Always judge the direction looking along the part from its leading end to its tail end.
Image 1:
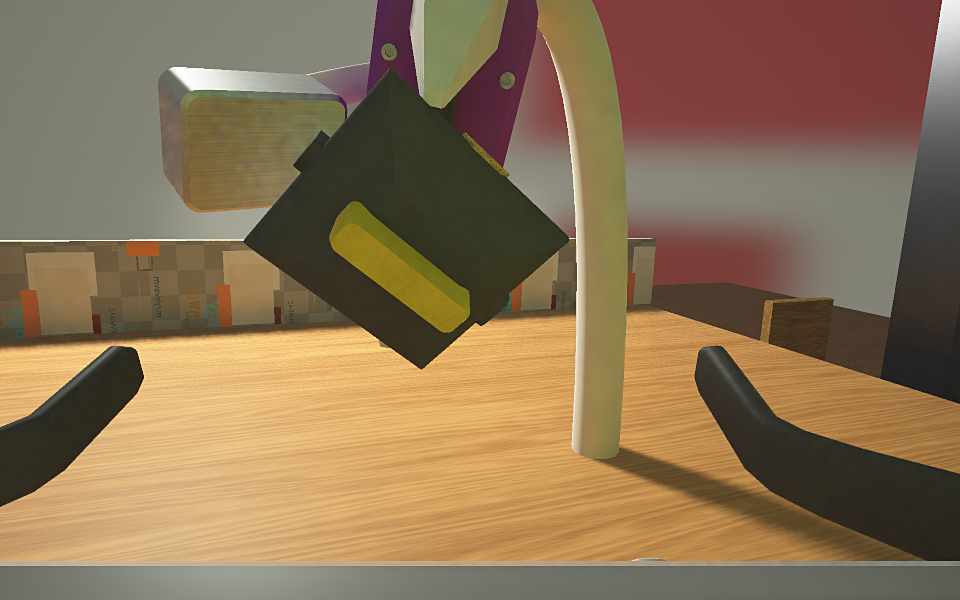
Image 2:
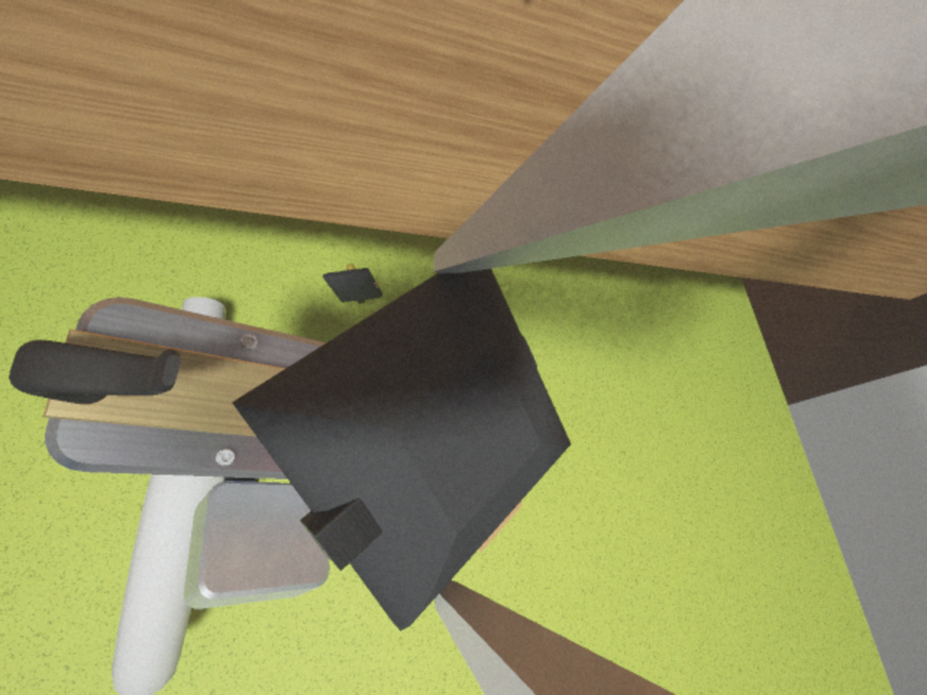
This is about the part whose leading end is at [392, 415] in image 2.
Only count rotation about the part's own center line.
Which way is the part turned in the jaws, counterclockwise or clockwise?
Clockwise

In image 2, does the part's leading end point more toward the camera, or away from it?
Away

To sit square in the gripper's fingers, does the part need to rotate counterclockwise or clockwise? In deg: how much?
Counterclockwise, 32 degrees
